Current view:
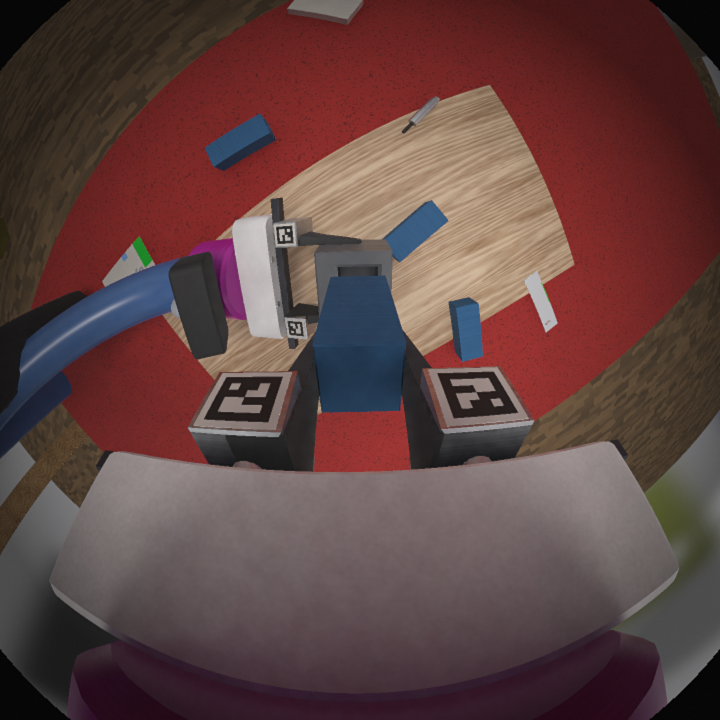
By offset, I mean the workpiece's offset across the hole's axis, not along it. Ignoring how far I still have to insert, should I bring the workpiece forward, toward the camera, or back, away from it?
I should bring it back.
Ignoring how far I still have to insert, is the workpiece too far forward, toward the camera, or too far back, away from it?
It's too far forward.
